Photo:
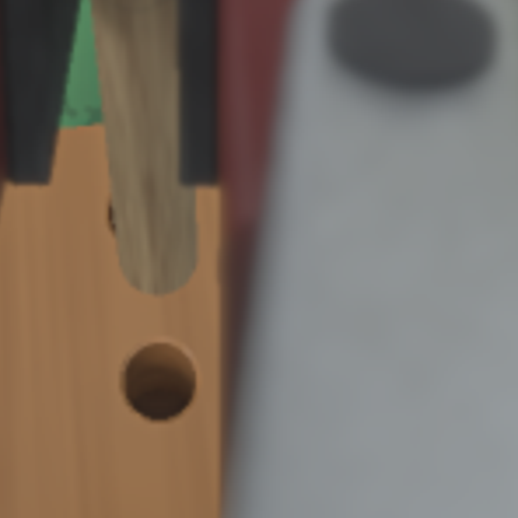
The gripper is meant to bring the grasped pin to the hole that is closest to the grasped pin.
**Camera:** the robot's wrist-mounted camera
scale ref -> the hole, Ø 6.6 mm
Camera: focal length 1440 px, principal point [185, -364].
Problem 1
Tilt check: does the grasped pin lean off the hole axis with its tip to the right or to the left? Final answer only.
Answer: Right
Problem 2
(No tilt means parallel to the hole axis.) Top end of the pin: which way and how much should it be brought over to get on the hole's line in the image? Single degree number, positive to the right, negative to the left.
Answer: 2°
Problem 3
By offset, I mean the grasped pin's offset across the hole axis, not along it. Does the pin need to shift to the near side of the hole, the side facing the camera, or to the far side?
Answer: far
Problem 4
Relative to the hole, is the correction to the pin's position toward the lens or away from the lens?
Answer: Away from the lens
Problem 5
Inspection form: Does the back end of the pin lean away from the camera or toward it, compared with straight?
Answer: The back end leans 2° away from the camera.
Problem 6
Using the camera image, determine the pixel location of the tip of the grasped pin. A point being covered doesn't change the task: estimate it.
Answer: [158, 259]
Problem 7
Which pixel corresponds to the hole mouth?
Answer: [159, 379]
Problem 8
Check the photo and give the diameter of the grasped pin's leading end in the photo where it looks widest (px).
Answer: 63 px
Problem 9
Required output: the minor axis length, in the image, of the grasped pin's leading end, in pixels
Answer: 61 px
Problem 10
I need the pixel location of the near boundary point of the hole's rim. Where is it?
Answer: [159, 418]
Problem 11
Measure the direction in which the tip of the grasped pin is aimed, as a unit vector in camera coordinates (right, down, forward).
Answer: [0.02, 0.74, 0.67]
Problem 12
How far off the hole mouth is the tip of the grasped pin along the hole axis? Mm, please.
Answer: 30.7 mm
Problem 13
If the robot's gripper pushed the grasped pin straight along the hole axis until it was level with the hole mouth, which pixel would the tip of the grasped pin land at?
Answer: [156, 403]
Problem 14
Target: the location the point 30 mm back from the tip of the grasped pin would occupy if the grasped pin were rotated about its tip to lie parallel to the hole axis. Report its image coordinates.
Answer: [160, 50]
